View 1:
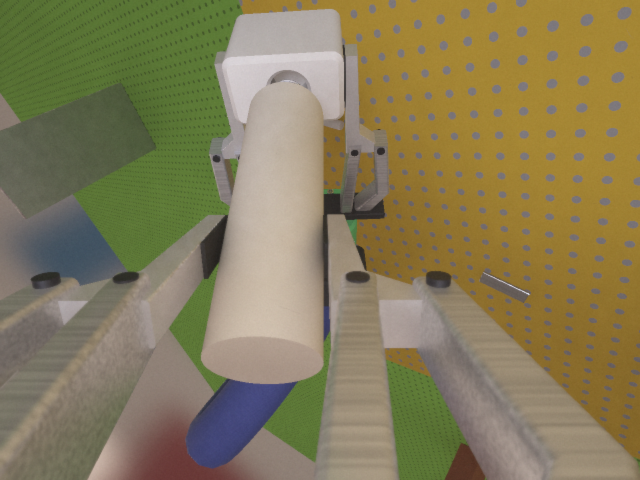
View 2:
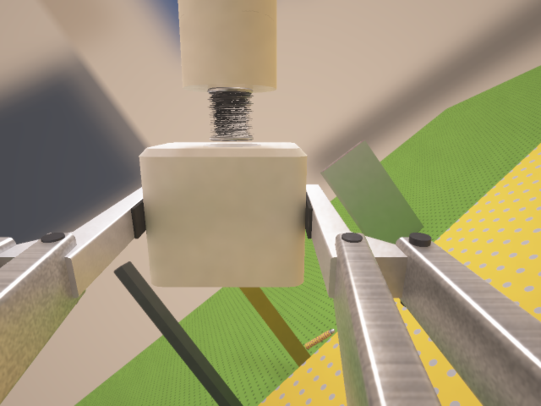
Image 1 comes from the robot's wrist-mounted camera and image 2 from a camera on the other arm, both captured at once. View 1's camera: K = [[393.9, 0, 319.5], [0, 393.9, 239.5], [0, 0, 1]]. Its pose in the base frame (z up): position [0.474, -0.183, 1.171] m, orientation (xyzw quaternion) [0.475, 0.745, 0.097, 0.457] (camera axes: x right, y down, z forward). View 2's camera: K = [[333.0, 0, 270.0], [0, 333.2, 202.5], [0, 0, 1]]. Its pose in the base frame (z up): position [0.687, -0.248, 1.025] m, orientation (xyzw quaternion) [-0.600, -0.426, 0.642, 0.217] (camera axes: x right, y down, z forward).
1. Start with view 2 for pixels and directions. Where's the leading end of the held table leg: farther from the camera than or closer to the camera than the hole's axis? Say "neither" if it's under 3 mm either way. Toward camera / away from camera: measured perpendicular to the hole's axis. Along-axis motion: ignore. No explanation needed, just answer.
neither
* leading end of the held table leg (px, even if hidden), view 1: (288, 95)
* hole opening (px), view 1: (288, 91)
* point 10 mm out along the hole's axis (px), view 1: (287, 104)
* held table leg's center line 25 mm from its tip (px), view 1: (285, 128)
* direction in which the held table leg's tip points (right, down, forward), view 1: [0.00, -0.78, 0.63]
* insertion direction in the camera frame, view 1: [0.00, -0.78, 0.63]
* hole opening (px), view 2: (232, 145)
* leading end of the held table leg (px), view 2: (231, 140)
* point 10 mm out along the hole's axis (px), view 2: (231, 115)
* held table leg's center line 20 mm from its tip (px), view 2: (230, 79)
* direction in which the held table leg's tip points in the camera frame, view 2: [0.00, 0.97, 0.23]
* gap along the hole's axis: 1.8 mm
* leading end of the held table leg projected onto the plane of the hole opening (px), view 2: (231, 145)
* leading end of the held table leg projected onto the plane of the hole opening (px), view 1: (288, 92)
